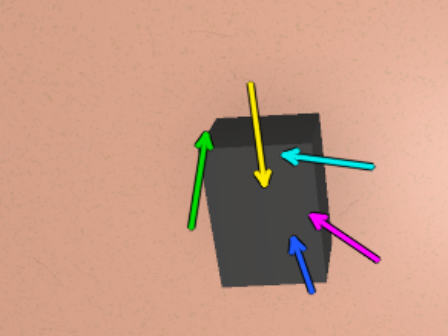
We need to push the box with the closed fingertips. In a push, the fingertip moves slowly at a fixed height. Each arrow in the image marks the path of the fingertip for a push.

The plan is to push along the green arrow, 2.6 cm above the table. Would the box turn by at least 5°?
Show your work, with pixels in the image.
The push goes from [191, 227] to [206, 134].
In the image, it goes mostly up.
The center of mass is at [270, 199]. Projected to the push's height, it's at [267, 210].
The push's line passes left of the center of mass.
Pushing up, left of the center of mass, turns it clockwise.
Answer: Yes
